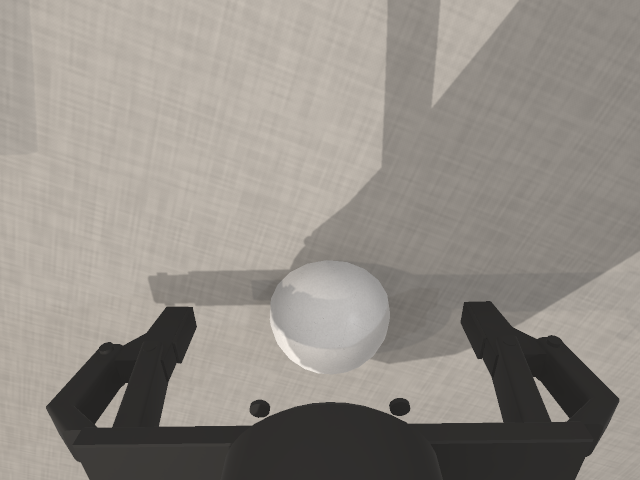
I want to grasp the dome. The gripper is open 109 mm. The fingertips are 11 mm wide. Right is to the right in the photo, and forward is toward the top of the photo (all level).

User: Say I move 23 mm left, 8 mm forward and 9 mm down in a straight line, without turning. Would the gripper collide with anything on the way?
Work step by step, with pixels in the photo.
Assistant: Path of the gripper's tip: [327, 314] to [273, 284]
Height above the table: 20 mm to 10 mm
Nothing is in the way.
Answer: No.
